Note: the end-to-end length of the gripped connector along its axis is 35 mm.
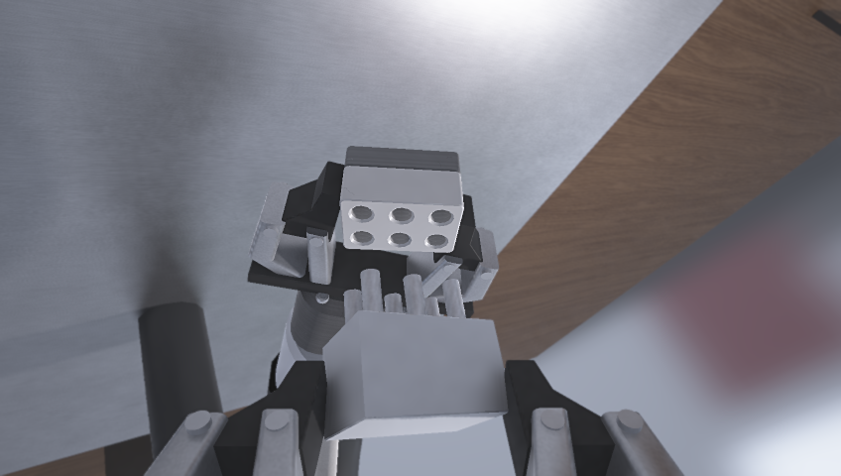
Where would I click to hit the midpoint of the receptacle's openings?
[400, 228]

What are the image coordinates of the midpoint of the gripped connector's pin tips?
[402, 287]

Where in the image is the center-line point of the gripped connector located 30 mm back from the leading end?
[415, 402]

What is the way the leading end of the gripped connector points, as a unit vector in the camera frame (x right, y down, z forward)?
[-0.13, -0.85, 0.51]

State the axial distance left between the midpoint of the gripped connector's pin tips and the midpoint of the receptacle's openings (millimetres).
23 mm

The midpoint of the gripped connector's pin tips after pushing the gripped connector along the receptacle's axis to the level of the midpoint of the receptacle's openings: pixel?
[402, 221]

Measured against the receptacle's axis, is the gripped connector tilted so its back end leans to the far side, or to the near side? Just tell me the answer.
Far side

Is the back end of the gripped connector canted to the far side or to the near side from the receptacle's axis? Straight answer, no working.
Far side

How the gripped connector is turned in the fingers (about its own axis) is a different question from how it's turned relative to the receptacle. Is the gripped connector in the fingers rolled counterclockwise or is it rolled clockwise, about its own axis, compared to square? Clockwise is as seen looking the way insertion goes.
Clockwise

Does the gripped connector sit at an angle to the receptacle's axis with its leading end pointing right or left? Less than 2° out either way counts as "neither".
Left

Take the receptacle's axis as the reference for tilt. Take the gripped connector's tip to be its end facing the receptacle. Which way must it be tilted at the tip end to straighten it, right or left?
right

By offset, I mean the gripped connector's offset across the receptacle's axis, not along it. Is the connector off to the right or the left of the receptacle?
It's off to the right.

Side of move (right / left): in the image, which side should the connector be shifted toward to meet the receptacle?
Left

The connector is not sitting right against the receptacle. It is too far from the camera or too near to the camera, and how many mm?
Too near to the camera, by 4 mm.

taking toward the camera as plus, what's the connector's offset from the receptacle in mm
+4 mm

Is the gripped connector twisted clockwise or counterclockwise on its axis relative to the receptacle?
Clockwise

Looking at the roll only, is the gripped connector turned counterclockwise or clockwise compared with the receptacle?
Clockwise
